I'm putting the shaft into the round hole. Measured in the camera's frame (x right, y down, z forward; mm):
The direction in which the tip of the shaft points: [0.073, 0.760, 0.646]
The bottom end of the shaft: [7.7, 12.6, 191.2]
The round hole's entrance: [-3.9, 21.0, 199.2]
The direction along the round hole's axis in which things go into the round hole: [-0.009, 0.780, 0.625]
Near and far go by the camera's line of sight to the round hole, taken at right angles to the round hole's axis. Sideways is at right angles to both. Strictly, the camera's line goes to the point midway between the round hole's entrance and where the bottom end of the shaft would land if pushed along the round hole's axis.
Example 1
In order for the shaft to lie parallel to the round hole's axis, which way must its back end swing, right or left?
Right
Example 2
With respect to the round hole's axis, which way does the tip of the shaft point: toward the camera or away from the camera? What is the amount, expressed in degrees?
Away, 2°
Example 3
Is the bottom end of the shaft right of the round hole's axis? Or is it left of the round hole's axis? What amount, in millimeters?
Right, 12 mm
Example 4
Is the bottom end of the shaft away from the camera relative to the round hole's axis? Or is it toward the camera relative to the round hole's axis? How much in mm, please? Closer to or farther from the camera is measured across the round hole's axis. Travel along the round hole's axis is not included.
Toward, 1 mm
